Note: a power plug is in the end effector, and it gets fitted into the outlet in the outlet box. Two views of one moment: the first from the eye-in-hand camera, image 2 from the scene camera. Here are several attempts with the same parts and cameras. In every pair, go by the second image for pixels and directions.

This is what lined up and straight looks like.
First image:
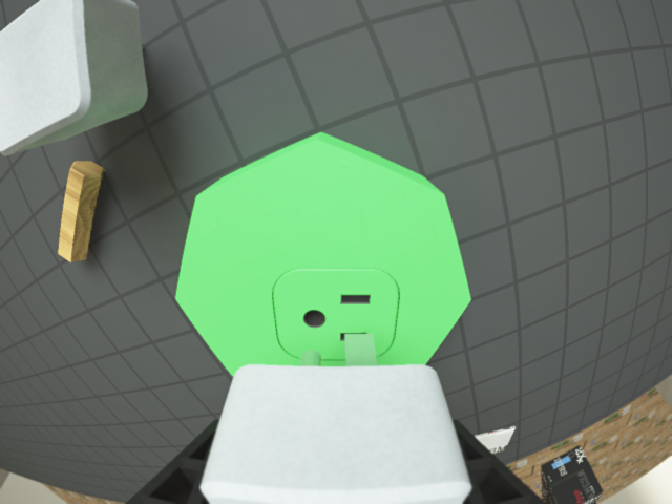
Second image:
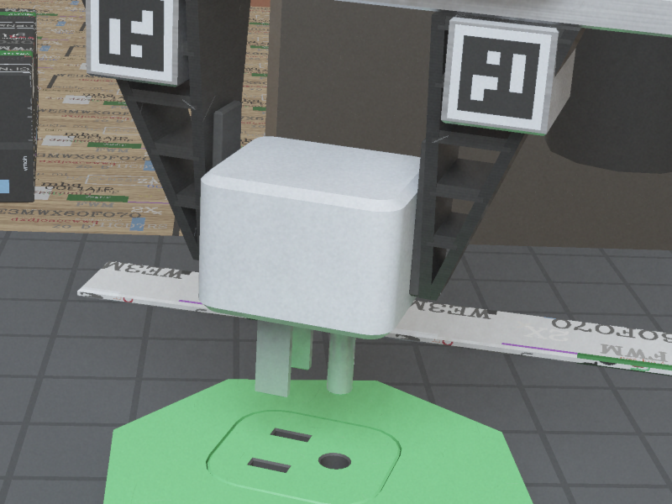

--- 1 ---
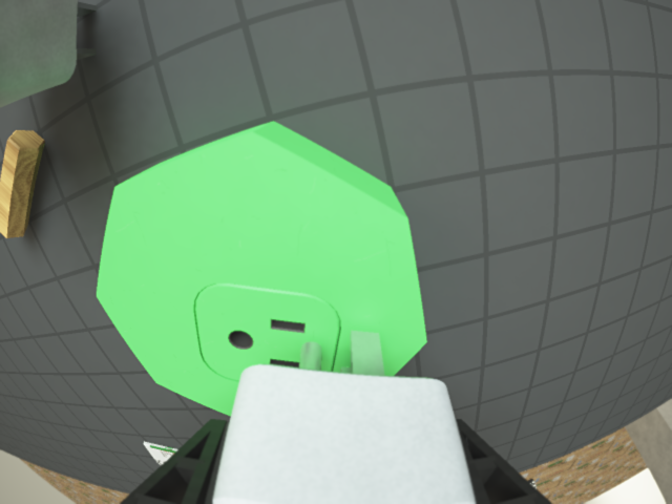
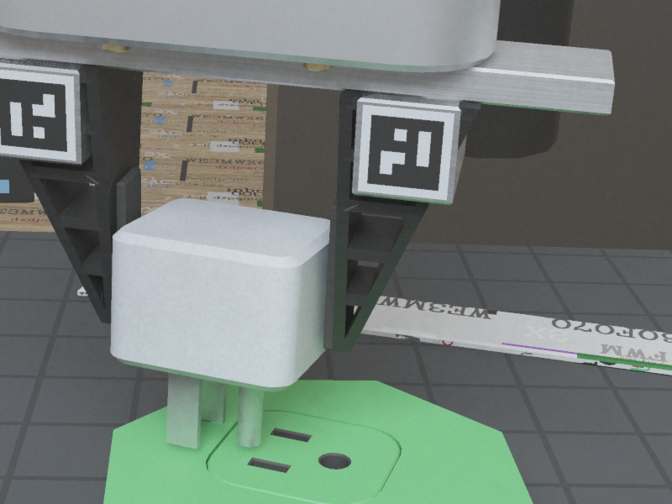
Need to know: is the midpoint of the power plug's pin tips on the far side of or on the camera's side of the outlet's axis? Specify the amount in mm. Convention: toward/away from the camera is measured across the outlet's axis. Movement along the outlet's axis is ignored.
4 mm to the far side

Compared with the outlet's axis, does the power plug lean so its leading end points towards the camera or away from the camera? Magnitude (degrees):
4 degrees towards

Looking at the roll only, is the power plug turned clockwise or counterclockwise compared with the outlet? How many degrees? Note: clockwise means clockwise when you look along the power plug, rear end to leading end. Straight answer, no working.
1 degree clockwise
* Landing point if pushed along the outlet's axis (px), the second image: (220, 441)

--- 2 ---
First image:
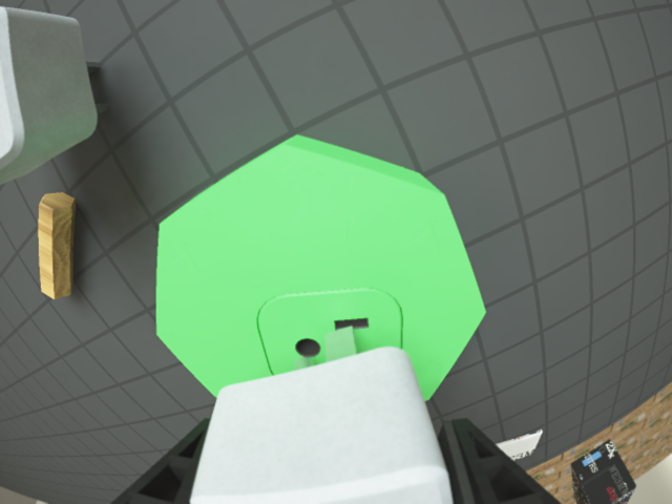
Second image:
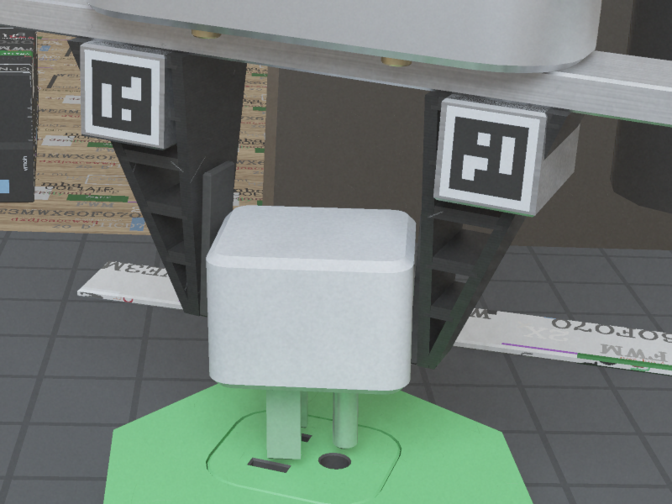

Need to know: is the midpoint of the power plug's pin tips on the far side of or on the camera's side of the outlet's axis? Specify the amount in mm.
1 mm to the far side

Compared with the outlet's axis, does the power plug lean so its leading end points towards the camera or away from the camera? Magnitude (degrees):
0 degrees

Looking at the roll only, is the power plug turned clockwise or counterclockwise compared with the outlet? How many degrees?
13 degrees counterclockwise
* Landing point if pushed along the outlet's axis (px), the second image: (313, 453)

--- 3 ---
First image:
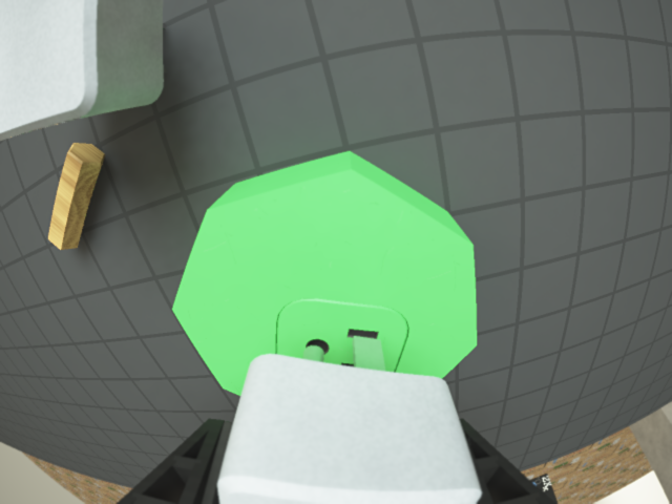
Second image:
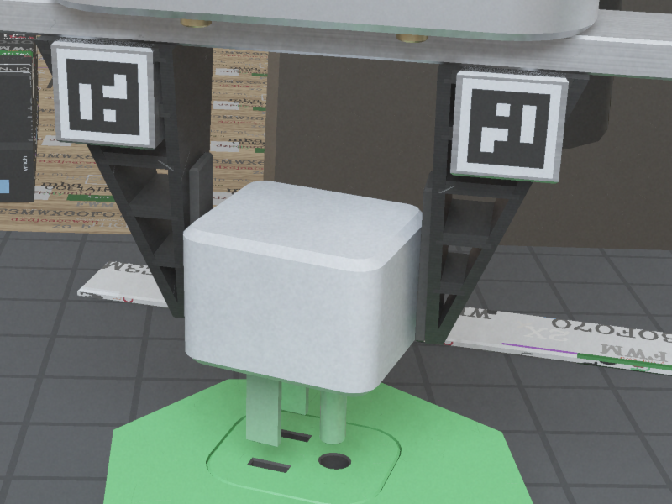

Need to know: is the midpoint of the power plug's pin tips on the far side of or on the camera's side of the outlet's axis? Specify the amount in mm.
5 mm to the camera's side

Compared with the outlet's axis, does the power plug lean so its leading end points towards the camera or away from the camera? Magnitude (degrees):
2 degrees away

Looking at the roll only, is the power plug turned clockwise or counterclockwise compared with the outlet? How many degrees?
5 degrees clockwise
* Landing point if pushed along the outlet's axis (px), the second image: (301, 469)

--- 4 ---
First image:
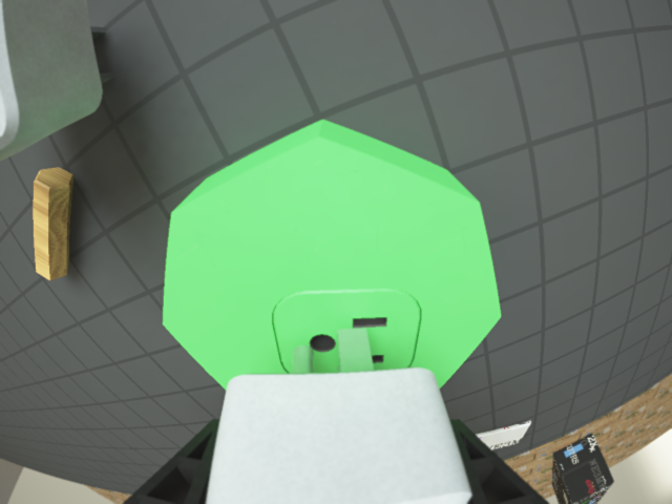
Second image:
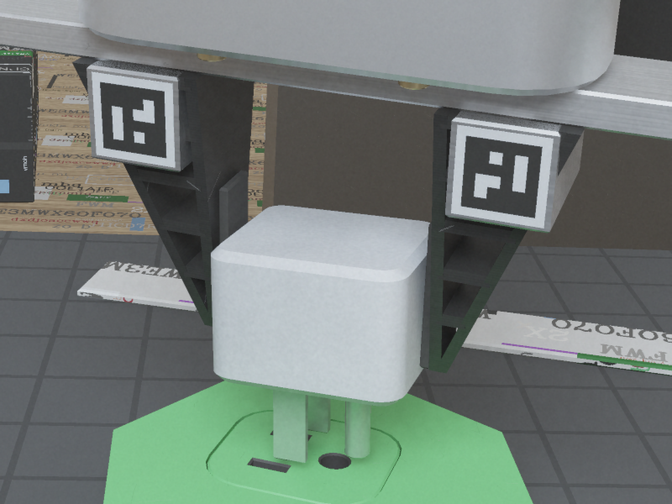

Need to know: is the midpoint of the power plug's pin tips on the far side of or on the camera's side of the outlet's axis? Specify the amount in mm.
1 mm to the camera's side

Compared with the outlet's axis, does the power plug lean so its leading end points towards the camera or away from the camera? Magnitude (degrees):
1 degree towards

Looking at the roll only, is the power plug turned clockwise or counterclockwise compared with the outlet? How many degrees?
2 degrees clockwise
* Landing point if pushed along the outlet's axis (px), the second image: (327, 459)

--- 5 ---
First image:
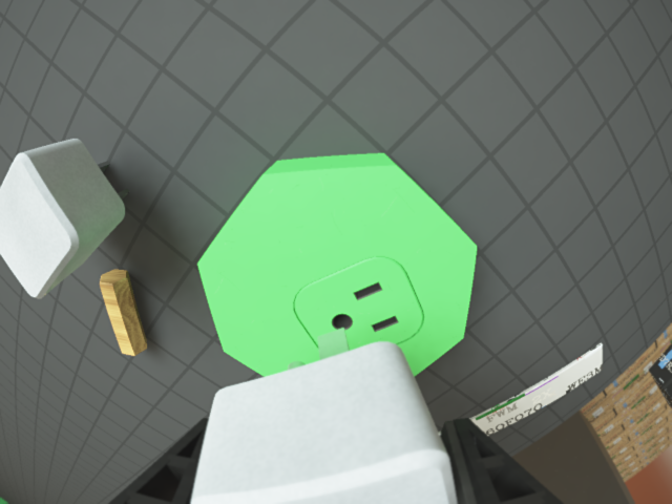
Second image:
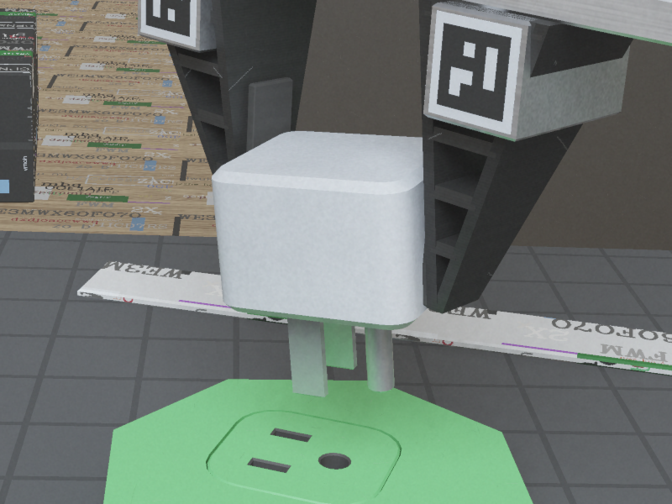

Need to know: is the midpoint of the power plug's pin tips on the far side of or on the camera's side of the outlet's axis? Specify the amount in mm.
8 mm to the camera's side

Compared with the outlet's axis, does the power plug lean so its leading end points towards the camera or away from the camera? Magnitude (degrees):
1 degree towards

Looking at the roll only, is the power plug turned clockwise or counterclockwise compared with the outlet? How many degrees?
8 degrees clockwise
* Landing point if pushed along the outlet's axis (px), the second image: (345, 477)
